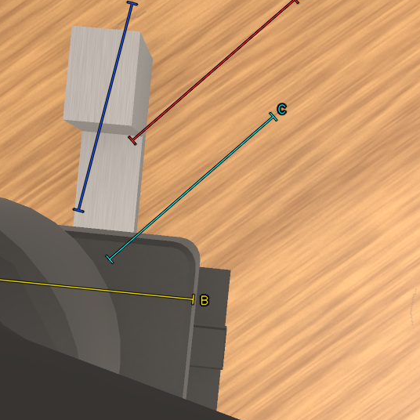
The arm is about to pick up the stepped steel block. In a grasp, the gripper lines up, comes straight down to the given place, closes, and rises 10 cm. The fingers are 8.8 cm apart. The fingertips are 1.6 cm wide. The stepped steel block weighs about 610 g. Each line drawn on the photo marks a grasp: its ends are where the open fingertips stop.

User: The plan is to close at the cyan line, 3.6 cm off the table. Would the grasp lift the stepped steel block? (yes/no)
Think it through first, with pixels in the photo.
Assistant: Open fingertips: (109, 259) and (273, 116)
Way in: clear.
Between the pads: nothing. They close 2.2 cm short of it.
Answer: no
